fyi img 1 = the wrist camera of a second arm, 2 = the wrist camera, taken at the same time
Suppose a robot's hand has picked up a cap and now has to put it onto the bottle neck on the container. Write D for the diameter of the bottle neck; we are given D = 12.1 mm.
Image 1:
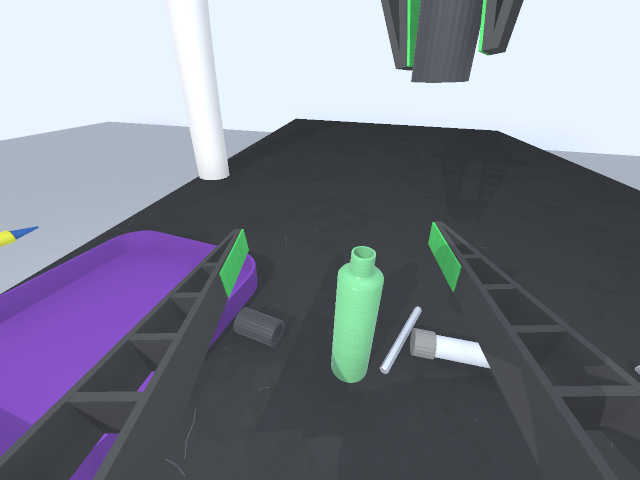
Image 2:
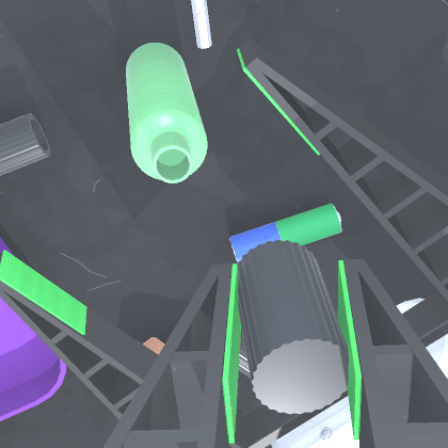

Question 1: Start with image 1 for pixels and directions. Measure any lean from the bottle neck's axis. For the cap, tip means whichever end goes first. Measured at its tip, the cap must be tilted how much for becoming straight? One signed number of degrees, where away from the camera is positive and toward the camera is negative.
-2°
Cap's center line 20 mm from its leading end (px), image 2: [292, 339]
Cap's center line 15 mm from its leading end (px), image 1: [448, 24]
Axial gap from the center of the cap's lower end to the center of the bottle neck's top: 73.9 mm
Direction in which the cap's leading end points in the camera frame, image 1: [0.03, 0.85, 0.52]
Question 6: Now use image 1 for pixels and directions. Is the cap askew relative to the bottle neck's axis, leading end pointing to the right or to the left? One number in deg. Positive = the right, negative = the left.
3
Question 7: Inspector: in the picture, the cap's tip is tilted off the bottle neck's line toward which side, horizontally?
Right
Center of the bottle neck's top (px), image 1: [363, 252]
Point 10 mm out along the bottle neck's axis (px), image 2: [175, 179]
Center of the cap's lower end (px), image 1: [439, 81]
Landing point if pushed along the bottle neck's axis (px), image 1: [400, 260]
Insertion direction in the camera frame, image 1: [-0.04, 0.86, 0.51]
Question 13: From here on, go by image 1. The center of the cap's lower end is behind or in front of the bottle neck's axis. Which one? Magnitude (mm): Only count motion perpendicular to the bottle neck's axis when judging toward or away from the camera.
In front, 1.1 mm
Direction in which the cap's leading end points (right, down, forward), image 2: [-0.14, -0.59, 0.79]
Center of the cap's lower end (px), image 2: [276, 276]
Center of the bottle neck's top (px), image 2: [172, 164]
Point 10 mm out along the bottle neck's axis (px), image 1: [366, 235]
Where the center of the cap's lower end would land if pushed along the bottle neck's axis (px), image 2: [227, 140]
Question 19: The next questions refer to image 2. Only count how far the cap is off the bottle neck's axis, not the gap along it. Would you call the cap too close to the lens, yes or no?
Yes
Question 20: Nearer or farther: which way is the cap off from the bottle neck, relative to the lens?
Nearer
